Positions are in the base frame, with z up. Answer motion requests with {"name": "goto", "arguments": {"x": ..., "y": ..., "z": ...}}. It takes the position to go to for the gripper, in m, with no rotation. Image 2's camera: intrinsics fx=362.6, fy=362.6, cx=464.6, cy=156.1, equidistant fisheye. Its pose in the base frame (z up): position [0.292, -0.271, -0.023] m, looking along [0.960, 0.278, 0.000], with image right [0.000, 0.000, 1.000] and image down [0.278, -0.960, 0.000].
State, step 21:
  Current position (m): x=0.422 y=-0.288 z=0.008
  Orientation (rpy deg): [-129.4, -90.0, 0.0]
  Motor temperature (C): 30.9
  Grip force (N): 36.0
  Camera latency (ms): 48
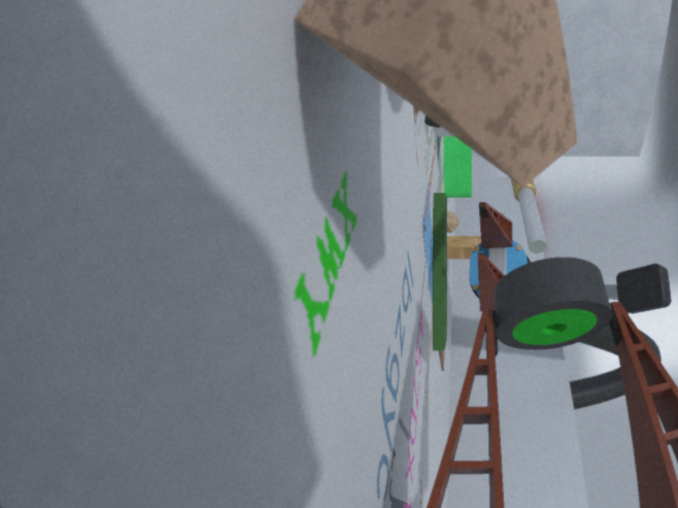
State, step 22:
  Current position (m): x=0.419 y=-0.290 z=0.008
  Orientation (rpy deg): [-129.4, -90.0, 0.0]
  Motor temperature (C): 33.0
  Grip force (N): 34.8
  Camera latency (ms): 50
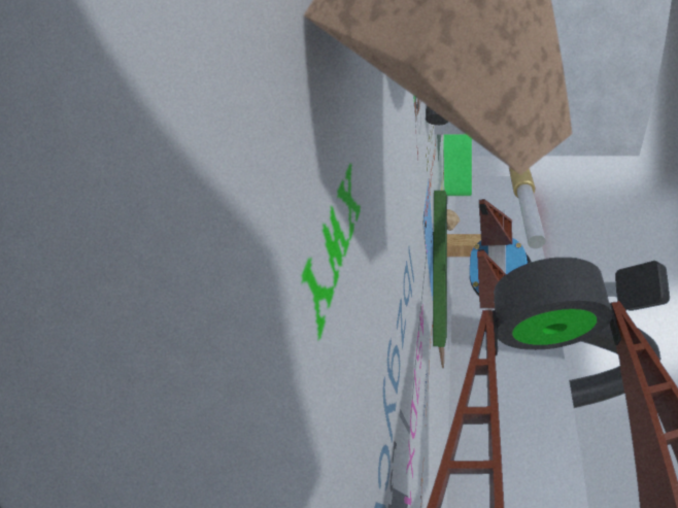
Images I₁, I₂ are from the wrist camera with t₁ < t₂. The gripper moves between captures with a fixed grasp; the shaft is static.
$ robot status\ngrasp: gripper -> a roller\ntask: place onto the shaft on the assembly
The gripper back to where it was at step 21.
{"name": "goto", "arguments": {"x": 0.422, "y": -0.288, "z": 0.008}}

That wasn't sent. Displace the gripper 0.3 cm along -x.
{"name": "goto", "arguments": {"x": 0.416, "y": -0.290, "z": 0.008}}

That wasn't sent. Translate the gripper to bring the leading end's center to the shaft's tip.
{"name": "goto", "arguments": {"x": 0.442, "y": -0.272, "z": 0.009}}
